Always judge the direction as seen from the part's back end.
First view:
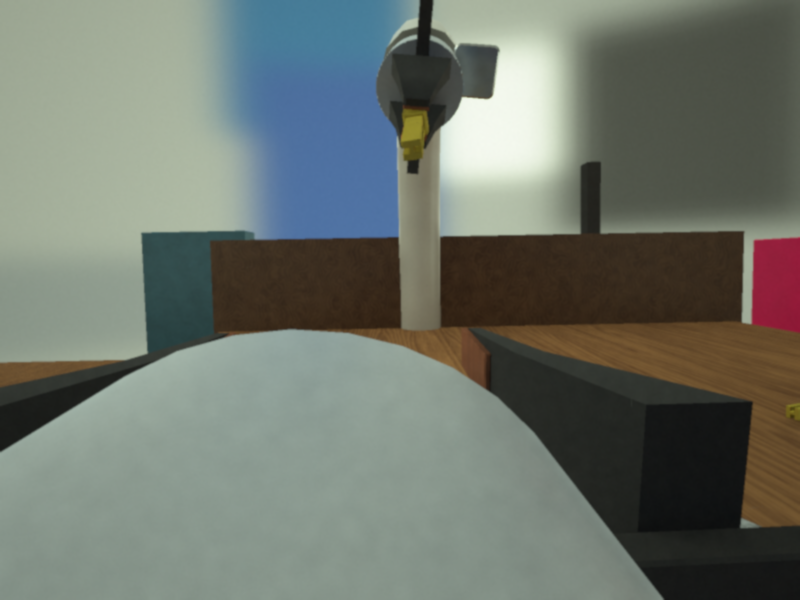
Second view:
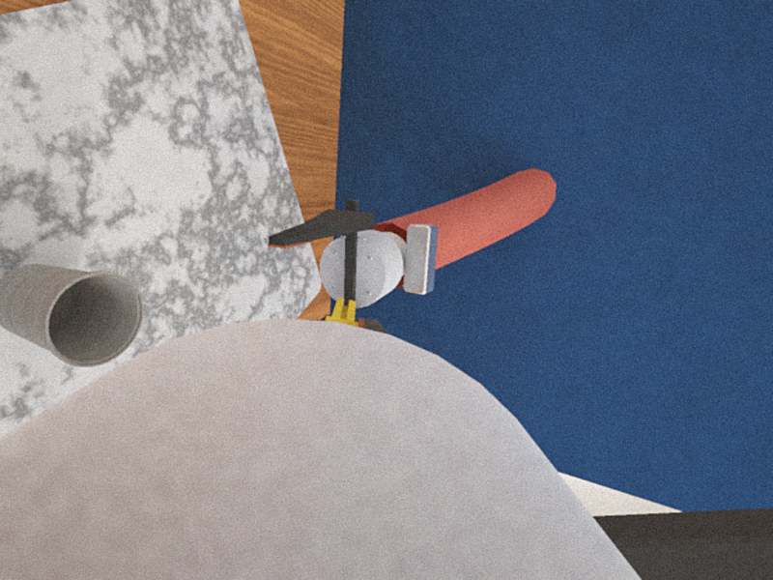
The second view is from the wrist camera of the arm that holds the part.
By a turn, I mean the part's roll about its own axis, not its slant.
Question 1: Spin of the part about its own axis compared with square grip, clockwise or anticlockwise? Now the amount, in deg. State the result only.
14° clockwise
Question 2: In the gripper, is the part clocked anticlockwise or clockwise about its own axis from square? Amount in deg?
14° clockwise
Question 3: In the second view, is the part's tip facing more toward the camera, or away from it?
away
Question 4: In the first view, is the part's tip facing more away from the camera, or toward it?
toward
